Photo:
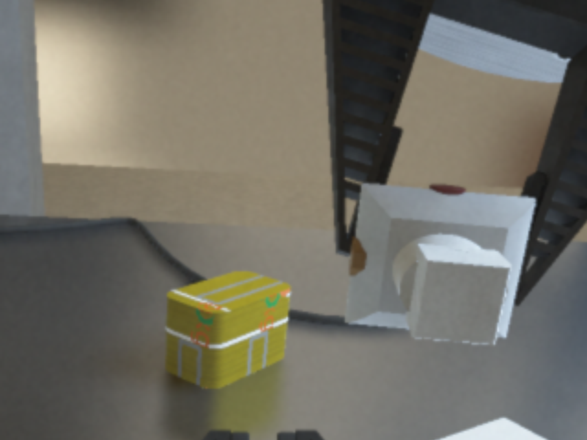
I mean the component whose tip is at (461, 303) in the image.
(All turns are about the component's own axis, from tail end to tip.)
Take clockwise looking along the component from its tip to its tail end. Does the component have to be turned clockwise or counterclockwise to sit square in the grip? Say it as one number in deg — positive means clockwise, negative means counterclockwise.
12
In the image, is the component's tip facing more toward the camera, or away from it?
toward
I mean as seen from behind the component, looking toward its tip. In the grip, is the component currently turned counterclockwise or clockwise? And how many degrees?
clockwise, 12 degrees
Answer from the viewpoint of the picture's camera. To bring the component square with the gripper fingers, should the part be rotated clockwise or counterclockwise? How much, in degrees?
clockwise, 12 degrees
